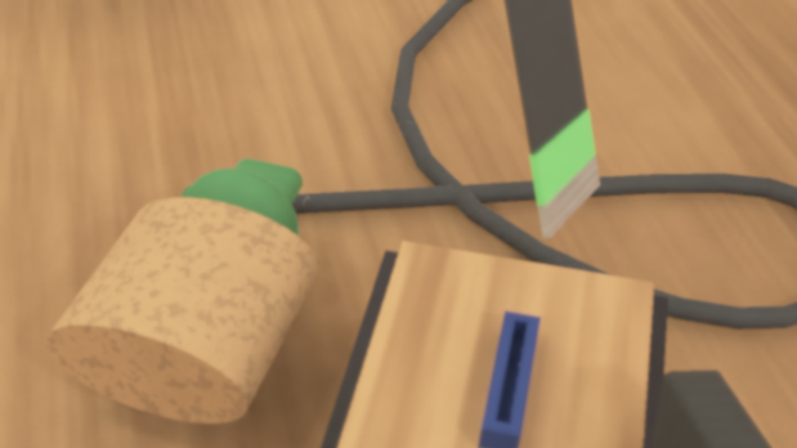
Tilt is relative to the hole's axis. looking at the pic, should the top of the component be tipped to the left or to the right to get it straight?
right

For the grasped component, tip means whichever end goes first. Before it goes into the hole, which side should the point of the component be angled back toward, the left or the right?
It should be angled back toward the left.

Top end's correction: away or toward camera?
toward

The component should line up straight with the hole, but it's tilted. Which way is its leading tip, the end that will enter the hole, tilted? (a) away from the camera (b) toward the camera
b

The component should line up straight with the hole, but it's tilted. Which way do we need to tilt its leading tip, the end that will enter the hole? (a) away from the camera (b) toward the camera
a

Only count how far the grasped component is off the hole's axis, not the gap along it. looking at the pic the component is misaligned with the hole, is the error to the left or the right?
to the right

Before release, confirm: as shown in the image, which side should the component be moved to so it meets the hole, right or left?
Left

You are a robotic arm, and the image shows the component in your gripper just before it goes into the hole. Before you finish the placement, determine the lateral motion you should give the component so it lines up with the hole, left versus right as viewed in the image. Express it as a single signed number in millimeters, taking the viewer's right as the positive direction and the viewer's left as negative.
-3.3 mm

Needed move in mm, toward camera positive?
1.3 mm
